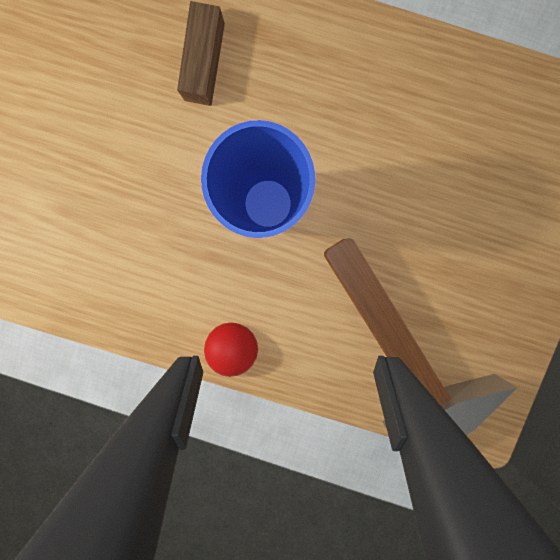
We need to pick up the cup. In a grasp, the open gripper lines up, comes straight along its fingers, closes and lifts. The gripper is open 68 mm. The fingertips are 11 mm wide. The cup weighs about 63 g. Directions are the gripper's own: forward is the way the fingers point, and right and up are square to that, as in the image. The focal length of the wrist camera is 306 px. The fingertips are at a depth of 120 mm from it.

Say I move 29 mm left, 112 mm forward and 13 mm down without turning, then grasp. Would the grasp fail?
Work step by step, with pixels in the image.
Open fingertips: (197, 236) and (294, 235)
Their height above the table: 77 mm
Way in: clear.
The fingers overlap it by 9 mm from their tips.
They only catch its edge, so the first finger pushes it aside.
Answer: Yes
